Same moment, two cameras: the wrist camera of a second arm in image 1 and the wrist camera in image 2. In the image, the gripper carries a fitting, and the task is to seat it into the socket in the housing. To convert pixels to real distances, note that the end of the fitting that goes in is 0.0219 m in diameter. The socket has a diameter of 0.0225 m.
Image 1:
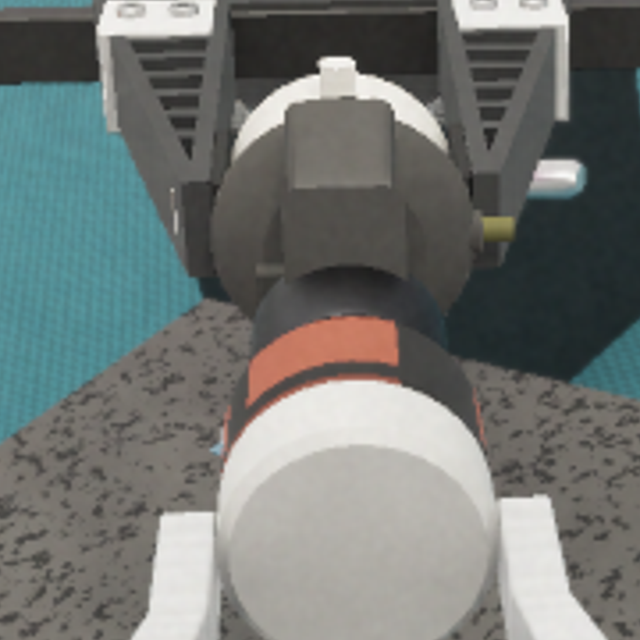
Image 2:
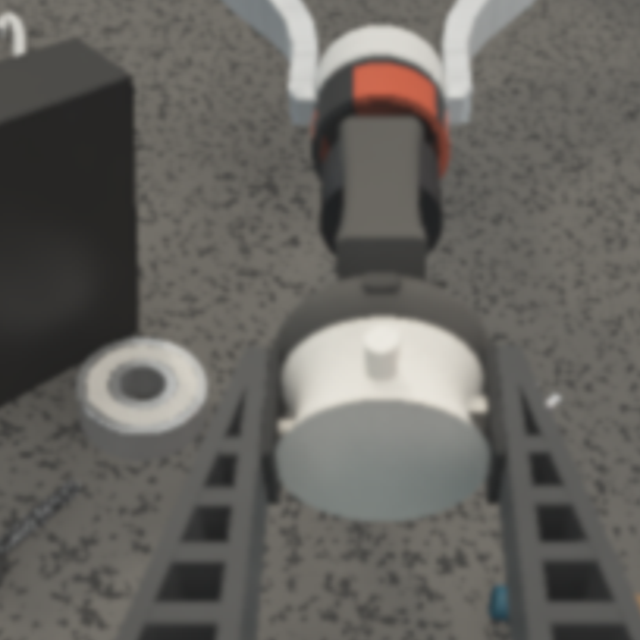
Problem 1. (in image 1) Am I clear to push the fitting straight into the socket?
Yes. It's lined up and straight, so slide it straight in.
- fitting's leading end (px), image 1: (351, 404)
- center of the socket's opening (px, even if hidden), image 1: (353, 432)
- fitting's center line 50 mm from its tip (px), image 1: (344, 222)
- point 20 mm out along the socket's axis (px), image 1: (350, 346)
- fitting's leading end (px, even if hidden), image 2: (380, 173)
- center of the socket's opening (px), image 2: (380, 155)
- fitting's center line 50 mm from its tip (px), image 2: (382, 382)
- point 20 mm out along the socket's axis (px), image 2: (380, 225)
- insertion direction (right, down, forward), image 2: [0.01, -0.78, 0.63]
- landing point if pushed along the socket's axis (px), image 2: (380, 154)
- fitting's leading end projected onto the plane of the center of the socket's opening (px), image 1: (352, 430)
